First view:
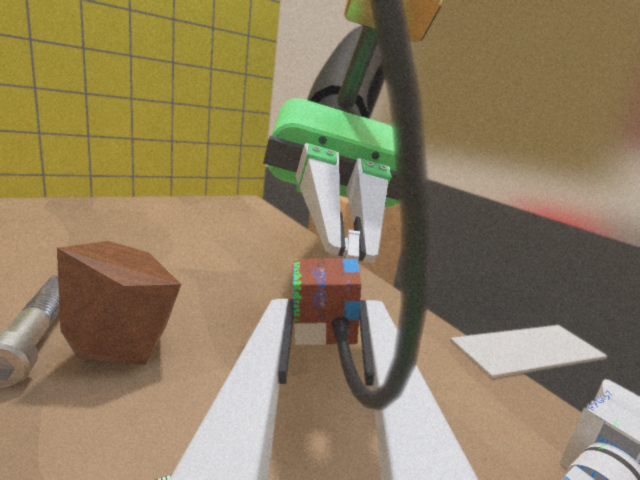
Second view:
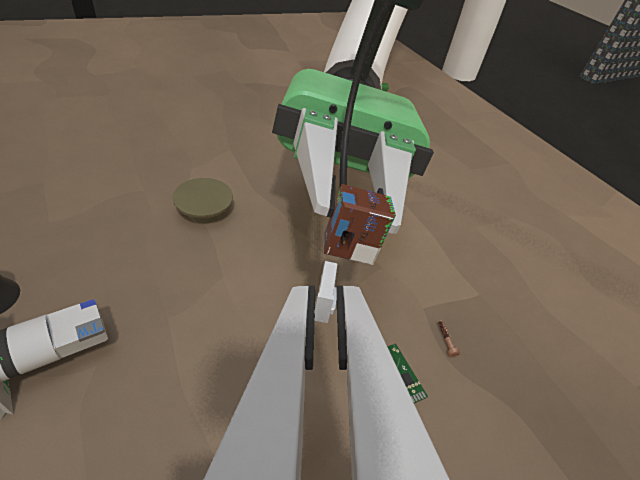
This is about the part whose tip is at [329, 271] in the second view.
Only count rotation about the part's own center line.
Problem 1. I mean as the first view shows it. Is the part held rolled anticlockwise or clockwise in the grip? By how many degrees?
10° anticlockwise
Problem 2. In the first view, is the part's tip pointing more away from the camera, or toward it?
toward
